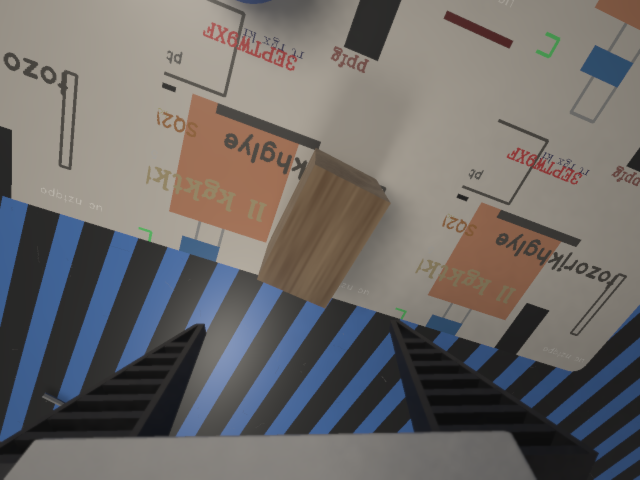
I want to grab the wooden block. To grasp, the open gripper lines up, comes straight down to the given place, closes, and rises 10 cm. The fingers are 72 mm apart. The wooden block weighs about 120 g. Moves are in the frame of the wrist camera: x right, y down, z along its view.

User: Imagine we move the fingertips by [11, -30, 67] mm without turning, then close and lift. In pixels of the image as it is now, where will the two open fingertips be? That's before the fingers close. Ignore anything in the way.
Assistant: [261, 248] and [384, 246]

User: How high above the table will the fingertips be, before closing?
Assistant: 57 mm

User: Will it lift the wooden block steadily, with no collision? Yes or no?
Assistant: No
